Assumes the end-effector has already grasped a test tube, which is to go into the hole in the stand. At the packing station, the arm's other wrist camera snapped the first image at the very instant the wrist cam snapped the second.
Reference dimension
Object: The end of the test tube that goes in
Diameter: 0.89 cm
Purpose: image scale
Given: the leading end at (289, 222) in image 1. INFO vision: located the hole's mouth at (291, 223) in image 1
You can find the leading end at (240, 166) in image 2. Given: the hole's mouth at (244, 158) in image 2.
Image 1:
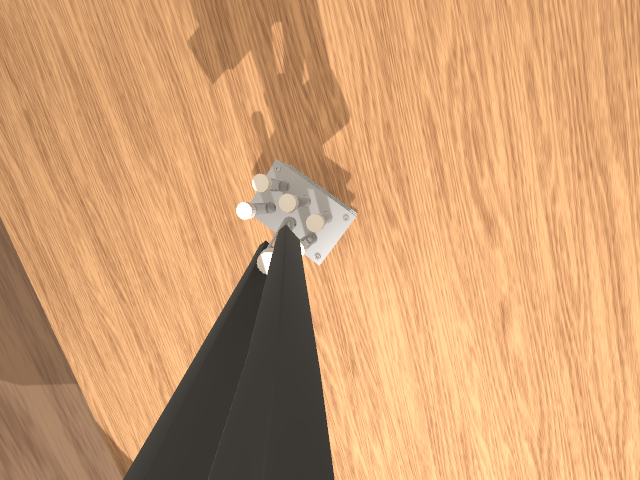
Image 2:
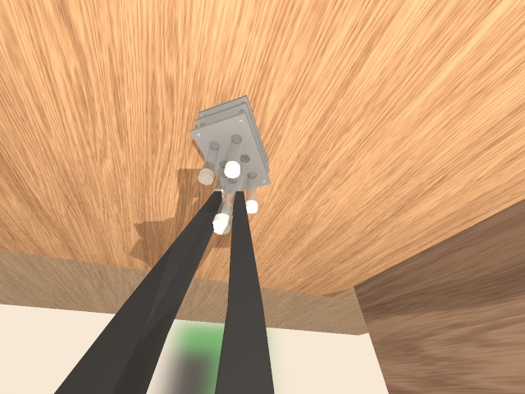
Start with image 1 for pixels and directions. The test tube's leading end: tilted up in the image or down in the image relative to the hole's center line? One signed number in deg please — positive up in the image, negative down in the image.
10.4

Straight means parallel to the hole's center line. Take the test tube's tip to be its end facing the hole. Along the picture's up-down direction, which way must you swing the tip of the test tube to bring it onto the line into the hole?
Downward

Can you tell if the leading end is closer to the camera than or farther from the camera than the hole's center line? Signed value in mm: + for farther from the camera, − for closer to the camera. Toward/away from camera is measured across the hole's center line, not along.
-2.8

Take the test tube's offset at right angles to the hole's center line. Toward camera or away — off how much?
2.8 mm toward the camera.

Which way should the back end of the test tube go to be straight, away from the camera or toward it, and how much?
Away from the camera, 8.2 degrees.

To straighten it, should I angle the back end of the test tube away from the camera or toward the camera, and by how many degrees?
Away from the camera, 8.2 degrees
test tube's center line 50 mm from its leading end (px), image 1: (279, 241)
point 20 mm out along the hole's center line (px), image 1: (282, 225)
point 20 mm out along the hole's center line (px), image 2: (243, 172)
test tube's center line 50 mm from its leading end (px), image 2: (230, 196)
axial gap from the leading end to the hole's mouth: 11.8 mm
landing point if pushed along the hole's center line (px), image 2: (241, 159)
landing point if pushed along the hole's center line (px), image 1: (293, 220)

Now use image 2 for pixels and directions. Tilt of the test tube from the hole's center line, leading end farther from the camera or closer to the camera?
farther

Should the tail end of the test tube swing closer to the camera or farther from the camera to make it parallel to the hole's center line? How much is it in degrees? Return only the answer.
farther, 11.9°
